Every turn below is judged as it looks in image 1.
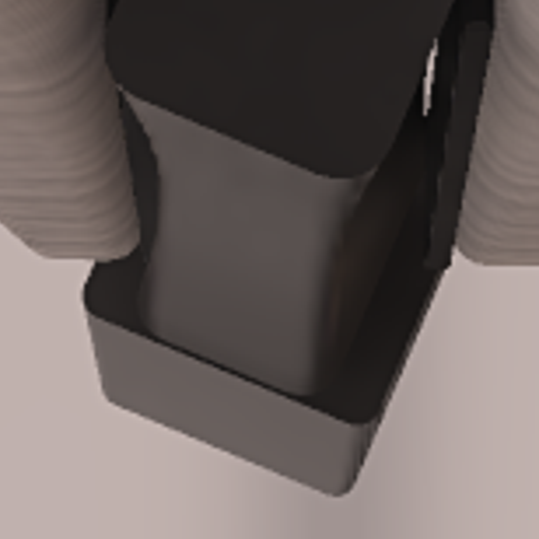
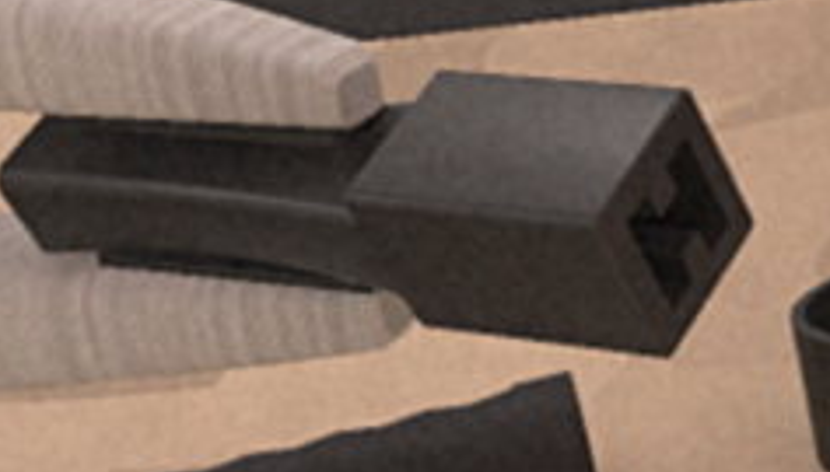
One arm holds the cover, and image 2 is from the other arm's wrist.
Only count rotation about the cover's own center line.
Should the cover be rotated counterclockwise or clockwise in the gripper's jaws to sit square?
counterclockwise
